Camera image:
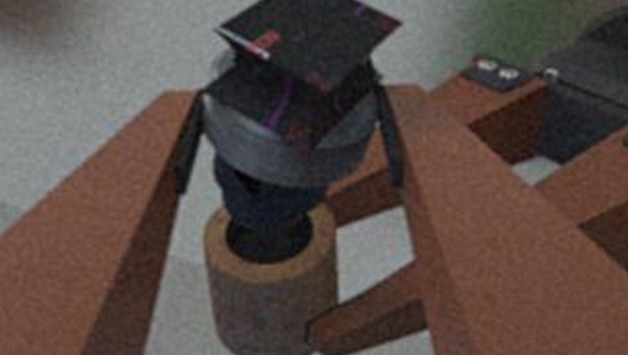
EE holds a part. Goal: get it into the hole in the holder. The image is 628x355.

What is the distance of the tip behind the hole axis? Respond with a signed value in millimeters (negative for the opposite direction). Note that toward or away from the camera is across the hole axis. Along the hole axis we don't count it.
-6.6
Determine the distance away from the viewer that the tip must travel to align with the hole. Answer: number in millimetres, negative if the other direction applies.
+6.6
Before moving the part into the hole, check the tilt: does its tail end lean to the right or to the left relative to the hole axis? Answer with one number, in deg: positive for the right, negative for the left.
+16
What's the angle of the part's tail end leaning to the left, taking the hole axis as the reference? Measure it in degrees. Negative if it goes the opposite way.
-16
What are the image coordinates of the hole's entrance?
(269, 231)
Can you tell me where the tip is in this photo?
(262, 202)
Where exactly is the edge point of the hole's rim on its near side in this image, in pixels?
(272, 264)
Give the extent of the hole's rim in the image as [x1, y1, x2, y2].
[224, 200, 313, 264]
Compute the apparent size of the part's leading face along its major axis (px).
80 px
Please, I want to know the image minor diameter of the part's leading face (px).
56 px
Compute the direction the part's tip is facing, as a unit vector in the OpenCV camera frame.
[-0.24, 0.83, 0.50]
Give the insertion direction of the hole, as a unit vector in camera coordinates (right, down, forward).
[0.05, 0.86, 0.50]
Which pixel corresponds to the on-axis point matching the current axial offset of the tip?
(264, 178)
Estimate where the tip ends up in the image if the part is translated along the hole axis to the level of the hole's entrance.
(267, 256)
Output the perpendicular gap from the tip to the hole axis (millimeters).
6.7 mm
